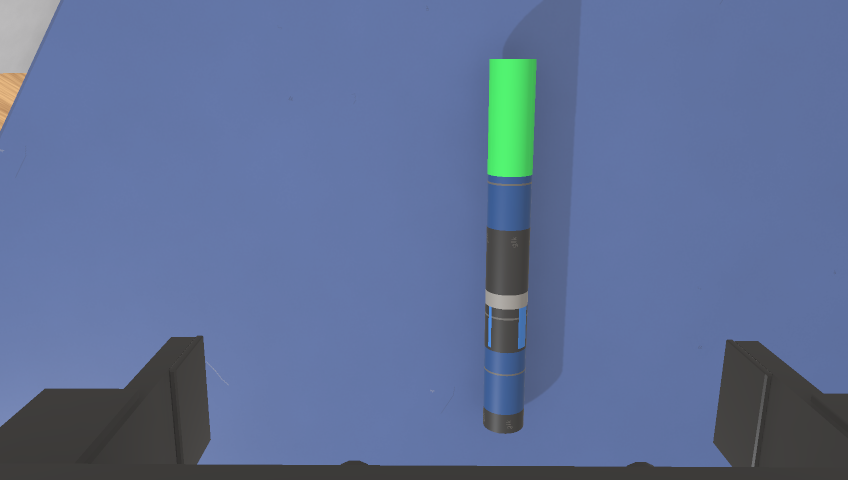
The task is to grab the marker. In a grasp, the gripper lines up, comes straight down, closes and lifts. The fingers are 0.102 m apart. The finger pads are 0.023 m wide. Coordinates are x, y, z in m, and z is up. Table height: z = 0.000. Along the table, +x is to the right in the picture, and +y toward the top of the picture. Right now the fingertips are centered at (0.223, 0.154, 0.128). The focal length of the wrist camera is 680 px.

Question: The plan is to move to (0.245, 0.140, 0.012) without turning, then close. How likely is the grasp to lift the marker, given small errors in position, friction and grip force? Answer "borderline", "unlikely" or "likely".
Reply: borderline
